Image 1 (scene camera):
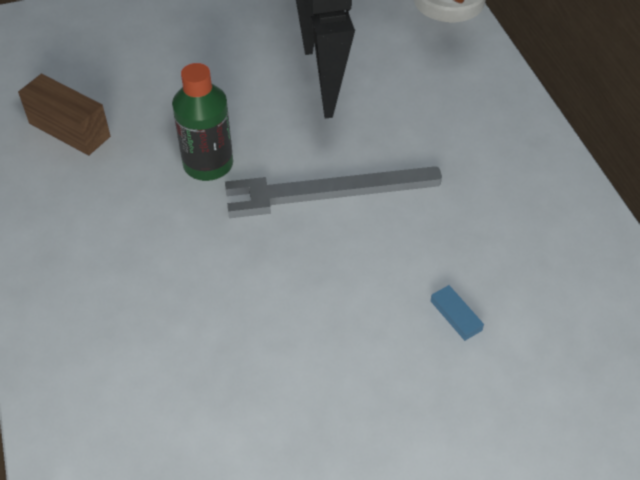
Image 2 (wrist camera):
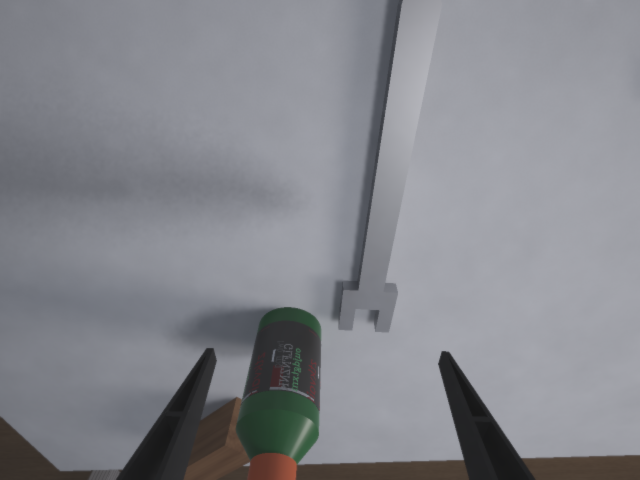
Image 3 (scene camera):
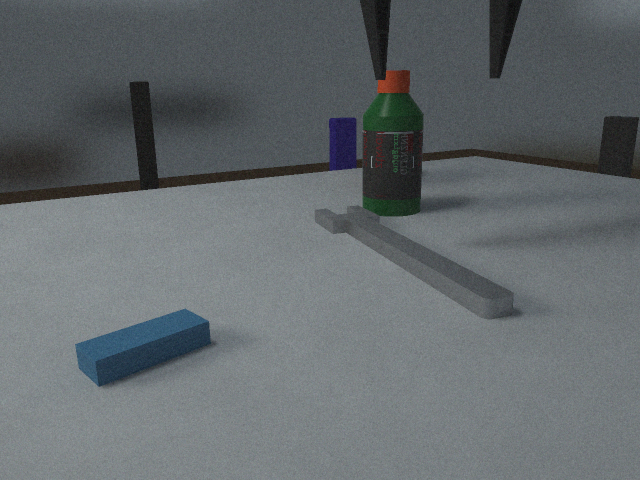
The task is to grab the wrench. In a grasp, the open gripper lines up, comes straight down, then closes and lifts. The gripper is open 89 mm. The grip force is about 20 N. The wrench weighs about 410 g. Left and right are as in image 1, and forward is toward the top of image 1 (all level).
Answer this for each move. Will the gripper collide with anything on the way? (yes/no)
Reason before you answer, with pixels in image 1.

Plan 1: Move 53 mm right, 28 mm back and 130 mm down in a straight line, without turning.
Path of the gripper's tip: [318, 84] to [368, 195]
Height above the table: 117 mm to -14 mm
After 129 mm, a finger hits the table at [378, 217].
Answer: yes
